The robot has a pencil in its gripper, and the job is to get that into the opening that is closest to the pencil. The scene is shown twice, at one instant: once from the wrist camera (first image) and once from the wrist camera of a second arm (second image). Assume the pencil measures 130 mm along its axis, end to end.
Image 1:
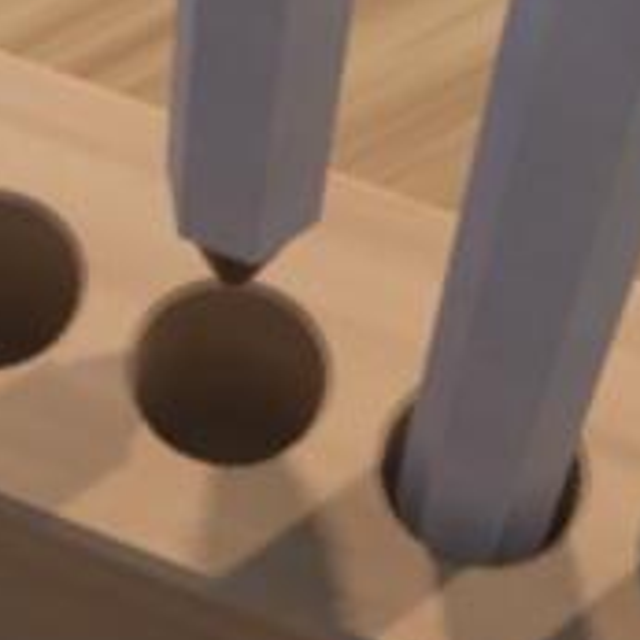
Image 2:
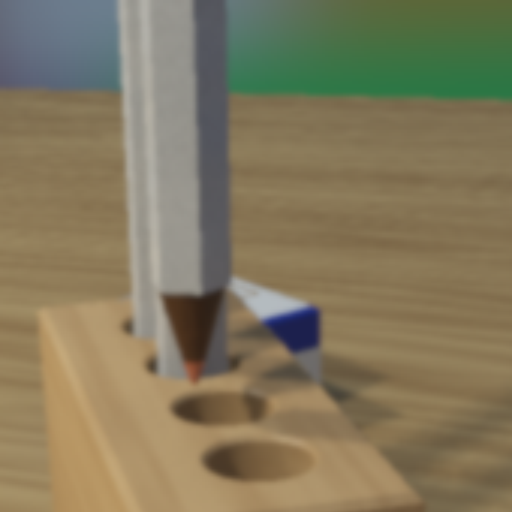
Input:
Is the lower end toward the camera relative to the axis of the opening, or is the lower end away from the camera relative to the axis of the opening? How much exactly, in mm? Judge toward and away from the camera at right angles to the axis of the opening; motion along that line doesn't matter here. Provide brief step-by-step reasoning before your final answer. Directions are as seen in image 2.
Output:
Image 2: lower end at (194, 383), opening at (223, 405)
Image 1: lower end at (232, 286), opening at (228, 372)
Let g be the gap along the axis, d the offset away from image 2's camera, and s the offset to the right in image 2
s ≈ -3.5 mm
In image 2 it looks 2.8 mm out along the axis: 0.93 g + 0.37 d = 2.8
In image 1 it looks -0.3 mm across the axis (right is positive): 0.88 d - 0.48 s = -0.3
Solving: g = 3.9 mm, d = -2.2 mm
Final answer: toward, 2.2 mm
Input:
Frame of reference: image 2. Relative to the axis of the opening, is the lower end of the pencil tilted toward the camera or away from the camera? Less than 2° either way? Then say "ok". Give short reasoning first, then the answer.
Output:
Lower end at (194, 383)
30 mm back along its center line: (187, 136)
If it were straight, that would be at (187, 136)
The difference has a component of 0.2 px away from the camera
At about 1.78 px/mm, that's 0.2 / 1.78 = 0.1 mm
Its upper end leans asin(0.1 / 30) = 0° that way
Final answer: ok
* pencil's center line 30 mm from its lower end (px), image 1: (258, 46)
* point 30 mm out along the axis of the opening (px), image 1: (251, 145)
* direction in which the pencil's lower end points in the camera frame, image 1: [0.03, 0.54, 0.84]
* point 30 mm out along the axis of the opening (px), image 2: (218, 165)
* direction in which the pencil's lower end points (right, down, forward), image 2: [0.06, 0.90, 0.42]
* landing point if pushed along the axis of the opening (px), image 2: (195, 413)
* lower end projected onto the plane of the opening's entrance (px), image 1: (229, 313)
